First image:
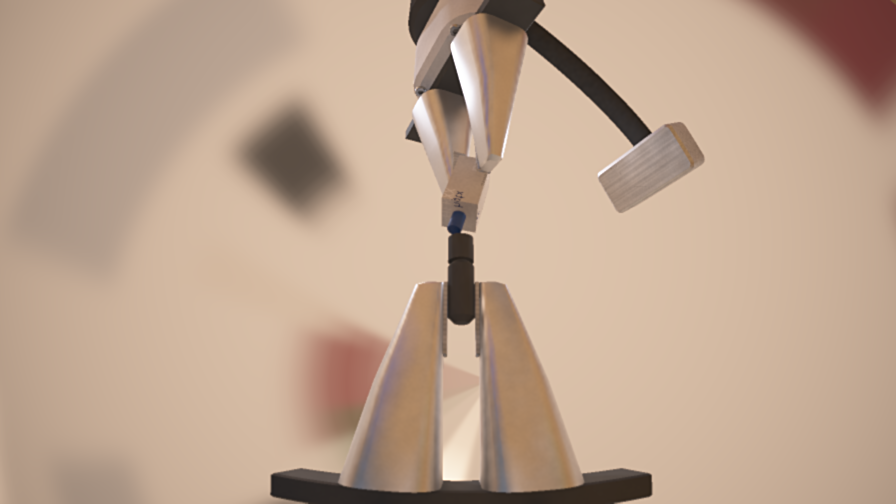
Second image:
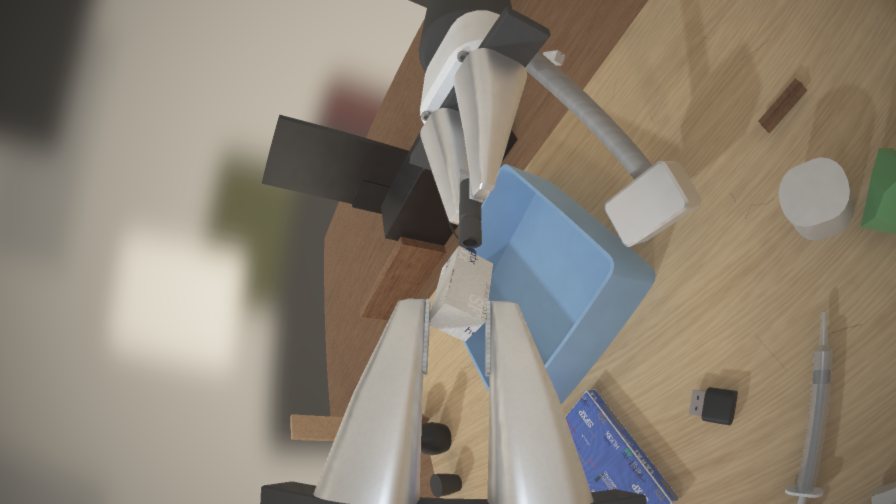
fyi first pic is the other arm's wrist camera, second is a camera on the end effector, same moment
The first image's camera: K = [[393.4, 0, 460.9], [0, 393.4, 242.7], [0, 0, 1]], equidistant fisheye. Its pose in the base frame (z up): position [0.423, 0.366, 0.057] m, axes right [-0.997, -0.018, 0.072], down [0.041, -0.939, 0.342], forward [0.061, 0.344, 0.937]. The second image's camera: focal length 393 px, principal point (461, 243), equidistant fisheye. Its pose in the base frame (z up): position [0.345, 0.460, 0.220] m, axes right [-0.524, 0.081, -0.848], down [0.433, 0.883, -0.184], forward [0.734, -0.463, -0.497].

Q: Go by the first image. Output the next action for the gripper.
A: Swing the held item's rear end 14 degrees left and 16 degrees toward the camera, pivoting on its tip. Shift the held item 1.8 mm right and 1.0 mm away from the camera. Then push it straight in.
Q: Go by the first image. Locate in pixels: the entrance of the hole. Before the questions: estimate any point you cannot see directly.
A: (460, 238)
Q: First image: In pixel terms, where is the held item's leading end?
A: (454, 230)
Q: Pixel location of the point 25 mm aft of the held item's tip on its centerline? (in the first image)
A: (472, 176)
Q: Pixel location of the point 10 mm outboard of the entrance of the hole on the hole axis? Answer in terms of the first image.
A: (460, 208)
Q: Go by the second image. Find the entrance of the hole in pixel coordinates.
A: (470, 242)
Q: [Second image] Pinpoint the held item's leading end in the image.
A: (469, 252)
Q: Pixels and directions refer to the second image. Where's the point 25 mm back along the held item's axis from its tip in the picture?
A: (457, 315)
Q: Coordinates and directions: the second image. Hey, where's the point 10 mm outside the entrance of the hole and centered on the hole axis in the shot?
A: (469, 272)
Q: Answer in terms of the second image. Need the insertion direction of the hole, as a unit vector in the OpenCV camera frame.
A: [0.02, -0.86, 0.52]
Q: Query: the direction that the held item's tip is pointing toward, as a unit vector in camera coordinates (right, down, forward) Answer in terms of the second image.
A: [0.15, -0.62, 0.77]
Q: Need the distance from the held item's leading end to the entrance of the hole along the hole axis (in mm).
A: 2.2 mm
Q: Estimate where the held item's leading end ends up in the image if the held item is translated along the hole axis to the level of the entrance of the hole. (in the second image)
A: (470, 246)
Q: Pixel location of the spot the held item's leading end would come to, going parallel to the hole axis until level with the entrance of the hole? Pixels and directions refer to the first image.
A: (454, 237)
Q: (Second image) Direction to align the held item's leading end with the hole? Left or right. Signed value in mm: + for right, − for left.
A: 0.0
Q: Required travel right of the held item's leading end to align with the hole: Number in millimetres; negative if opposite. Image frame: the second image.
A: 0.0
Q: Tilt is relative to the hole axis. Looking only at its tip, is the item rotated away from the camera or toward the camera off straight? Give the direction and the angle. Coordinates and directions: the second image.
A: Away from the camera, 20°
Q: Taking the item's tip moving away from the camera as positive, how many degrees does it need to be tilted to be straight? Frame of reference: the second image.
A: -20°
